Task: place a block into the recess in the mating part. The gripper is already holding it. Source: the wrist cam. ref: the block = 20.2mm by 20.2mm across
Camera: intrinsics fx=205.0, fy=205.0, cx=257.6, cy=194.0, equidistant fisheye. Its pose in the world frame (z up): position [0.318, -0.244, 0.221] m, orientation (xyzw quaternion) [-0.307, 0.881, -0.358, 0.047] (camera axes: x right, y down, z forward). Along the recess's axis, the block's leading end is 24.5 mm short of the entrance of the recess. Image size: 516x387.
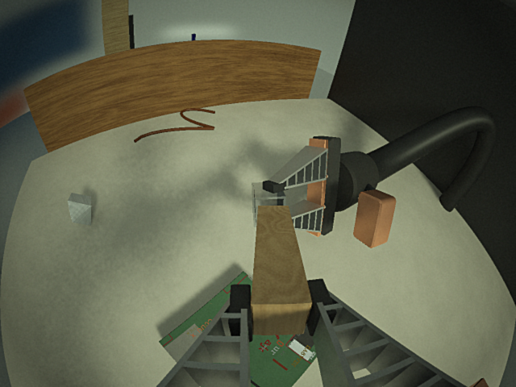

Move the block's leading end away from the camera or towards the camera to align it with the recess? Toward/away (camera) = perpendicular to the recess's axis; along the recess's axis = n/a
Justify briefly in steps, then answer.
Tip at [272, 218], recess at [269, 212]
Gap along the axis ≈ 24.5 mm
Pushed straight in, it lands at [269, 204]
Its miss has a component of 7.3 px towards the camera
Scale that way ≈ 1.13 px/mm
Offset = 7.3 / 1.13 = 6.5 mm
Answer: away

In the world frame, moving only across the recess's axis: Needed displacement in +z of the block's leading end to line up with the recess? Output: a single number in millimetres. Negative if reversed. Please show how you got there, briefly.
Move right ≈ -1.4 mm, along [-0.67, -0.67, 0.32]
Move away from the camera ≈ 6.4 mm, along [-0.55, 0.16, -0.82]
z: -1.4 × 0.32 + 6.4 × -0.82 = -5.7 mm
Answer: -5.7

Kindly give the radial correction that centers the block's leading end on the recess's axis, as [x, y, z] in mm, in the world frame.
[-2.6, 2.0, -5.7]

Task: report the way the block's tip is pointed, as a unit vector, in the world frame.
[0.44, -0.77, -0.46]

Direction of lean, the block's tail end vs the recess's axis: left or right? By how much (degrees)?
4 degrees left
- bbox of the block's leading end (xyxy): [259, 205, 287, 230]
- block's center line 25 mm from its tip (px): [274, 238]
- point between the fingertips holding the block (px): [277, 294]
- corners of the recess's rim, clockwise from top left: [255, 199], [283, 198], [283, 223], [255, 225]
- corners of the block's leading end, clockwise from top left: [259, 206], [287, 205], [285, 230], [259, 230]
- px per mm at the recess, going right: 1.2
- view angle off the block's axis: 27 degrees
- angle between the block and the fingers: 5 degrees
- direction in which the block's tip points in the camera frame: [0.03, -0.35, 0.94]
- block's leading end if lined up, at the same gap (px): [272, 226]
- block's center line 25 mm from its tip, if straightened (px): [277, 237]
